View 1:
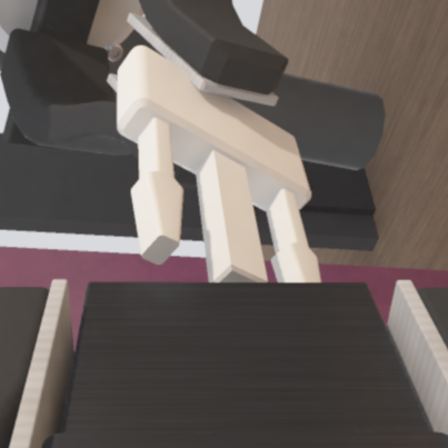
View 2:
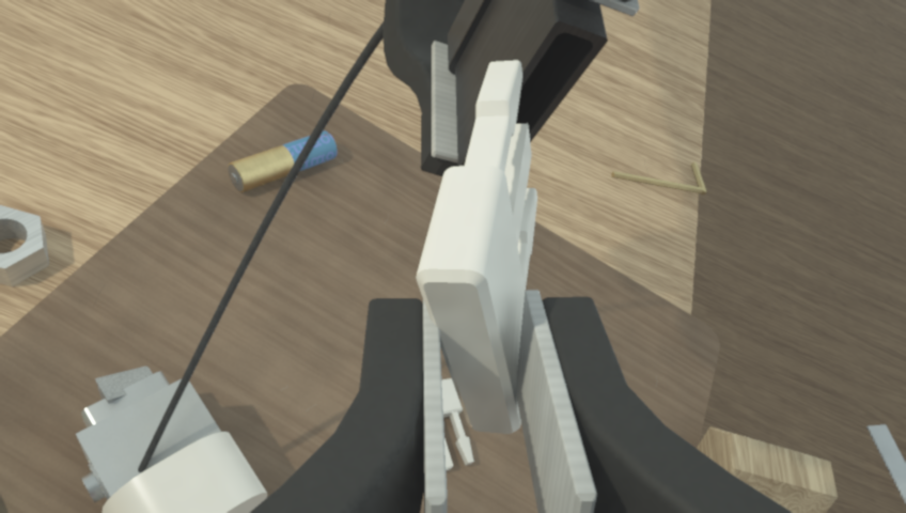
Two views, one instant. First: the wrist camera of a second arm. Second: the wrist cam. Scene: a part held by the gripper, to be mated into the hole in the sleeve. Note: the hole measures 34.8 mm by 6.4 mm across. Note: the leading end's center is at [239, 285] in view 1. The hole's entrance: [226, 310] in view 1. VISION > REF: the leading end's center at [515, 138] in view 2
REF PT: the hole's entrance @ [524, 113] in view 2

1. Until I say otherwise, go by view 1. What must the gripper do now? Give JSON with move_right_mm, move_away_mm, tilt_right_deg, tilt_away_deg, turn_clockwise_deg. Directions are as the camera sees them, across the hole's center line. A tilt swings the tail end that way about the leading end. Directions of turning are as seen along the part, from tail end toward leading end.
{"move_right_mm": -2.1, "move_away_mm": 0.7, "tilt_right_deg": 1, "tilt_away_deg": 13, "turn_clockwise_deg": 34}
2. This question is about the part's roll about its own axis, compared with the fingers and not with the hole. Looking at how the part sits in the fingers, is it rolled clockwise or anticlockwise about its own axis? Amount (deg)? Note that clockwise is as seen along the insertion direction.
Anticlockwise, 13°
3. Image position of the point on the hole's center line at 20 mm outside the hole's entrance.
[218, 236]
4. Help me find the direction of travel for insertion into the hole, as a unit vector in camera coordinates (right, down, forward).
[0.02, 0.54, -0.84]
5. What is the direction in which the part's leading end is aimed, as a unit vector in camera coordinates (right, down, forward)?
[0.06, 0.72, -0.69]
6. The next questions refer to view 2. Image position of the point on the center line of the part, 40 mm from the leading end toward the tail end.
[480, 333]
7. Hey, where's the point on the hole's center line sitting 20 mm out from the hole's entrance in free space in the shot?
[534, 207]
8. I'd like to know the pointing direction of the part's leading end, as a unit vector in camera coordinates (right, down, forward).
[0.17, -0.76, 0.63]
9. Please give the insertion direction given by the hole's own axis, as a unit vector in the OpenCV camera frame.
[-0.02, -0.85, 0.53]
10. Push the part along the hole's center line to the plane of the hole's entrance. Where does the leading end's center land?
[513, 119]
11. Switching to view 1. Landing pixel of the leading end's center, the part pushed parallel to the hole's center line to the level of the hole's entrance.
[241, 304]
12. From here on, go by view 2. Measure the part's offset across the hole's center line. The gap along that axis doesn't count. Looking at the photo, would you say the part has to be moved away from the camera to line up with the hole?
No
